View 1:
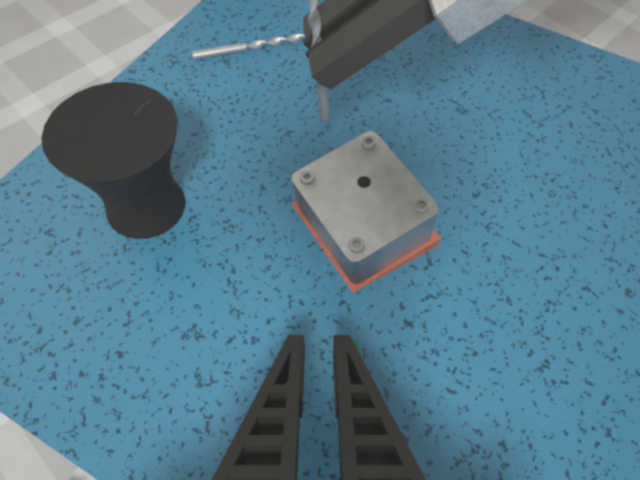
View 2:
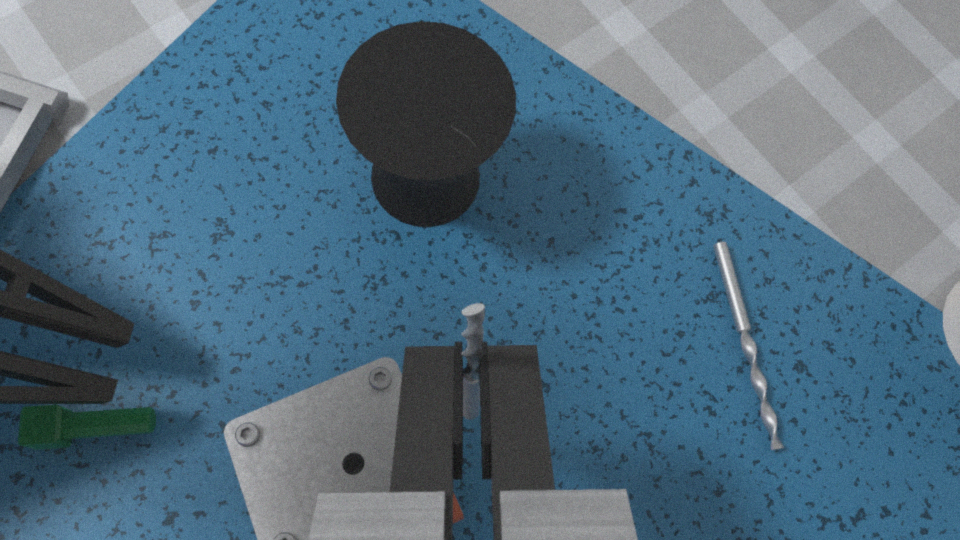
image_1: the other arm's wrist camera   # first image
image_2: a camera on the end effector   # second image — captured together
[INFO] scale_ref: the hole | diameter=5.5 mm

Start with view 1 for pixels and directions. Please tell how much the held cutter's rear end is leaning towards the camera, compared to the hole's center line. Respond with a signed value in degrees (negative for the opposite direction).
-0.8
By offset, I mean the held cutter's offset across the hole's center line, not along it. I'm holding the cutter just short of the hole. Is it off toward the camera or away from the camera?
It's off away from the camera.
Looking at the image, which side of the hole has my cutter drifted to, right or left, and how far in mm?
Left, 13.3 mm
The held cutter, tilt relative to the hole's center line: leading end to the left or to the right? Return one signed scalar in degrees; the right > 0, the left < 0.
-0.6
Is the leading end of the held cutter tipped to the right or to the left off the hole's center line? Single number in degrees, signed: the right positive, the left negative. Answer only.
-0.6
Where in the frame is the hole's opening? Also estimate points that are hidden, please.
(364, 182)
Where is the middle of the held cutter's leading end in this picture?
(324, 117)
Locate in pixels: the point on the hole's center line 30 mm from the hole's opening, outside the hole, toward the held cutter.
(362, 133)
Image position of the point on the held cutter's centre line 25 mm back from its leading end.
(319, 70)
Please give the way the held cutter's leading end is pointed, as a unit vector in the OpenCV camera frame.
[0.08, 0.43, 0.90]
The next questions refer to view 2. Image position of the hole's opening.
(353, 463)
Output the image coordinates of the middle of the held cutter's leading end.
(470, 411)
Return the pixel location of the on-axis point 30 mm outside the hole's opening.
(334, 429)
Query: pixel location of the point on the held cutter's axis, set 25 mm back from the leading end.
(471, 379)
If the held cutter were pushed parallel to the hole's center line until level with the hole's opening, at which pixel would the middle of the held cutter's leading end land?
(470, 419)
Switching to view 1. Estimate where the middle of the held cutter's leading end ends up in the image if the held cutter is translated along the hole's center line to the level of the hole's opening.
(326, 128)
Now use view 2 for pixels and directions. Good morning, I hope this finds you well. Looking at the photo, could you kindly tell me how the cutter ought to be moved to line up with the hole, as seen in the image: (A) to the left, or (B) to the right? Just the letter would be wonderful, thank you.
A
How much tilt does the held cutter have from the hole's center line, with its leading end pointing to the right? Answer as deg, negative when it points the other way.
-0.5
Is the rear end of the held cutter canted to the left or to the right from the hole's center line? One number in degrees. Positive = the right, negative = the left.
0.5
